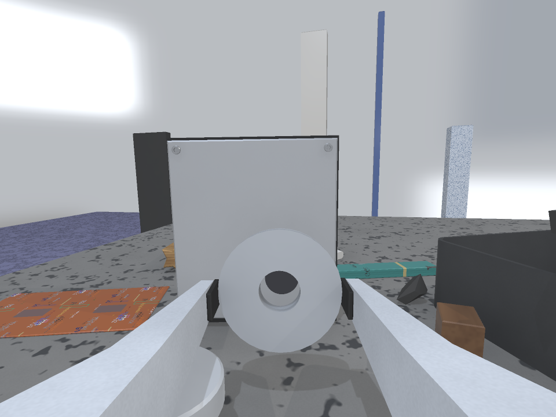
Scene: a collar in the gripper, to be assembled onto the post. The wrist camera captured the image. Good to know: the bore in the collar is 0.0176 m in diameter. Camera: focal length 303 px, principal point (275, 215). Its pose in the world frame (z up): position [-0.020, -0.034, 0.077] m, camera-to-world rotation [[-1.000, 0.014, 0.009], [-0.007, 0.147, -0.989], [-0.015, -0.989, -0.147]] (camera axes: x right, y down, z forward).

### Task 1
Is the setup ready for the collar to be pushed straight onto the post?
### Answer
No. Tilt the collar's back end 6° to the far side, pivoting on its leading end. Move the collar 0.9 mm right and 2.6 mm to the far side. Then push it straight on.
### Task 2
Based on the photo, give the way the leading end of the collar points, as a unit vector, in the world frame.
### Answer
[-0.04, -0.99, -0.11]
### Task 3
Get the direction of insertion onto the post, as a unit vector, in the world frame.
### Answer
[0.00, -1.00, 0.00]
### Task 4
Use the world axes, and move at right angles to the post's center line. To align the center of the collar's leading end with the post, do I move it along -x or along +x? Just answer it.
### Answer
-x
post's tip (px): (281, 278)
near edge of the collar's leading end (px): (278, 228)
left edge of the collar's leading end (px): (222, 287)
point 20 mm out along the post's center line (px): (282, 294)
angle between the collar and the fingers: 7°
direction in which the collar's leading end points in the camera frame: [0.04, -0.04, 1.00]
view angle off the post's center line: 20°
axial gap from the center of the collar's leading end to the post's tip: 17.5 mm
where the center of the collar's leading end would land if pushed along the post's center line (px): (279, 273)
